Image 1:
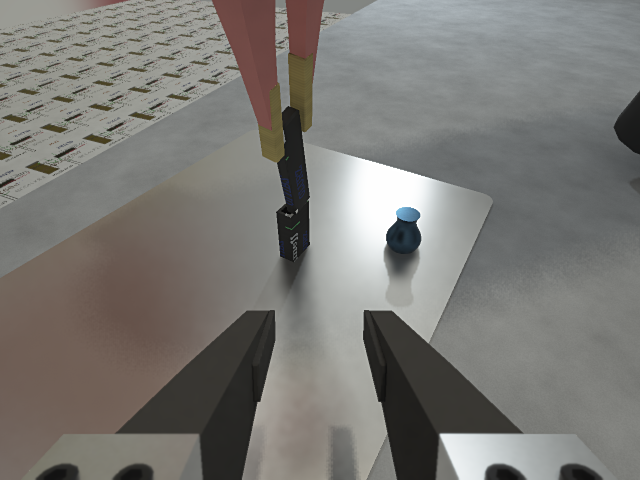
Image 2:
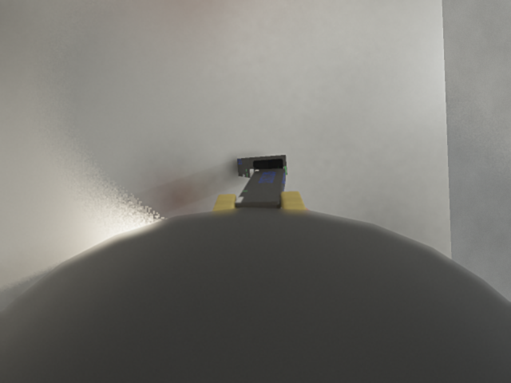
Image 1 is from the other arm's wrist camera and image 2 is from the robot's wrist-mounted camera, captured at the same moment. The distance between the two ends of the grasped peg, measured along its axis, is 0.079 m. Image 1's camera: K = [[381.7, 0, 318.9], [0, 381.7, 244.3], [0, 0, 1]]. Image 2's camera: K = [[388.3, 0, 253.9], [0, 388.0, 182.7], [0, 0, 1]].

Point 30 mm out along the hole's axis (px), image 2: [282, 166]
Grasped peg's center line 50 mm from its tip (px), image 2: [263, 194]
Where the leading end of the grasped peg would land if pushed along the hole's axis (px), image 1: [299, 208]
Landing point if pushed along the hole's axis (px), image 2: [269, 174]
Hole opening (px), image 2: [268, 166]
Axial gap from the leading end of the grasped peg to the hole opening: 3.1 mm
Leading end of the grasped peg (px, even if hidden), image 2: [270, 174]
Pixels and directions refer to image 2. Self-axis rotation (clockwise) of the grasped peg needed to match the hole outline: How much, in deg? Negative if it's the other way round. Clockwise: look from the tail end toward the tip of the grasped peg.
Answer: -1
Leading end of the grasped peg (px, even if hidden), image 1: [298, 204]
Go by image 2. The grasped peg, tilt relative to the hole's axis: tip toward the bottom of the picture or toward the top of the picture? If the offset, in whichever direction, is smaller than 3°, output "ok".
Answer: Up
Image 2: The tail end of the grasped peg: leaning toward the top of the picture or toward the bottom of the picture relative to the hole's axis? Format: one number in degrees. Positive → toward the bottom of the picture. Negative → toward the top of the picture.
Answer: 9
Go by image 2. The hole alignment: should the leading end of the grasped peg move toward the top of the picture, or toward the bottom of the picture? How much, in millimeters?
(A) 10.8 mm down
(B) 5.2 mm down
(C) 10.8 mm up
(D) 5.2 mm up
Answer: D
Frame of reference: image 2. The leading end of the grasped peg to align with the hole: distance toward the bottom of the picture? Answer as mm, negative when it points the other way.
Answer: -5.2
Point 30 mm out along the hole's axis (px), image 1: [290, 168]
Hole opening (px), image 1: [292, 206]
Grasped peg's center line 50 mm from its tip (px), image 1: [290, 155]
